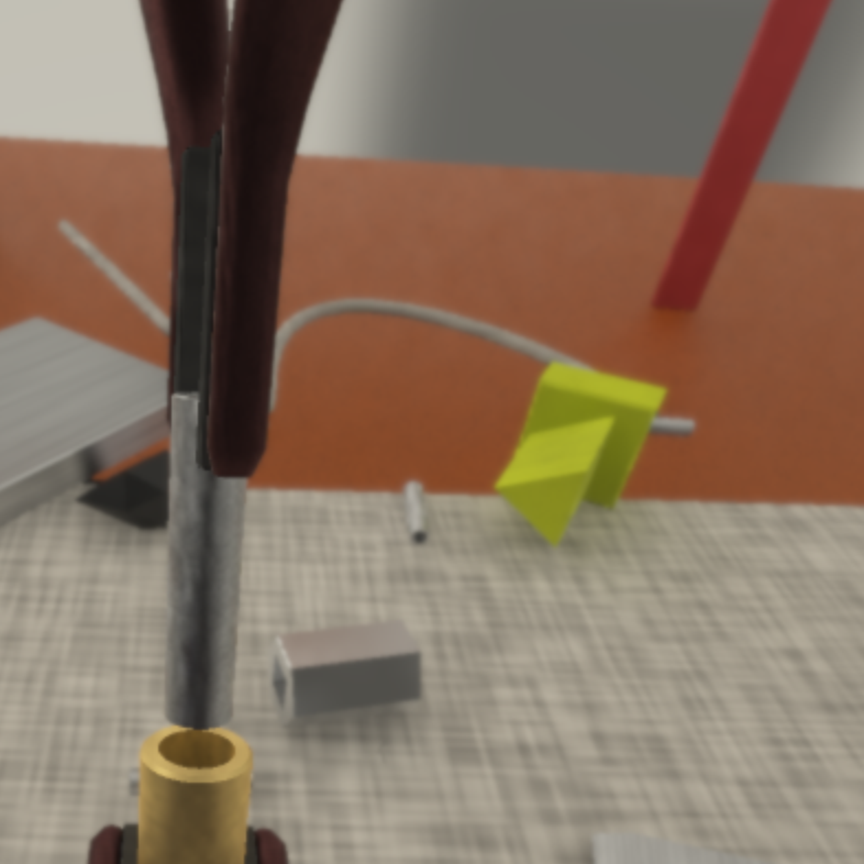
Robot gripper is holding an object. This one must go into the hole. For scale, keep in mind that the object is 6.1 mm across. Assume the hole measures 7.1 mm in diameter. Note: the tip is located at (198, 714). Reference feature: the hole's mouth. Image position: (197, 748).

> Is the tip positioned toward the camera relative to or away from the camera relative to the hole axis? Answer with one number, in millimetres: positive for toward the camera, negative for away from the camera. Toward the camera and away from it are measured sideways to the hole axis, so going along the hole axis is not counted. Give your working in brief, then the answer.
Tip at (198, 714), hole at (197, 748)
Gap along the axis ≈ 3.6 mm
Pushed straight in, it lands at (196, 749)
Its miss has a component of 0.5 px toward the camera
Scale that way ≈ 5.5 px/mm
Offset = 0.5 / 5.5 = 0.1 mm
Answer: 0.1
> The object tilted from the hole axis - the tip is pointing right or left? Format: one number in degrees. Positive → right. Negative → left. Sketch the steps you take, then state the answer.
Tip at (198, 714)
20 mm back along its center line: (208, 486)
If it were straight, that would be at (210, 488)
The difference has a component of 2.7 px left
At about 12.69 px/mm, that's 2.7 / 12.69 = 0.2 mm
Its tail end leans asin(0.2 / 20) = 1° that way, so its tip points right
Answer: 1
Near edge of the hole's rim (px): (195, 768)
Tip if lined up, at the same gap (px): (198, 714)
